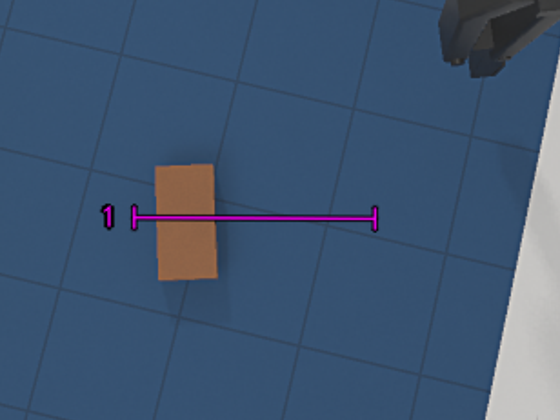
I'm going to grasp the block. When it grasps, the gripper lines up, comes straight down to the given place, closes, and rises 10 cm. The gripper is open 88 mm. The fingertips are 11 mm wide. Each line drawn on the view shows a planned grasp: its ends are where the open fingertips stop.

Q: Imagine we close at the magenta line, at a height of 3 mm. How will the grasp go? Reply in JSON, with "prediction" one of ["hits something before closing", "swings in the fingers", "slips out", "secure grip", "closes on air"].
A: {"prediction": "secure grip"}
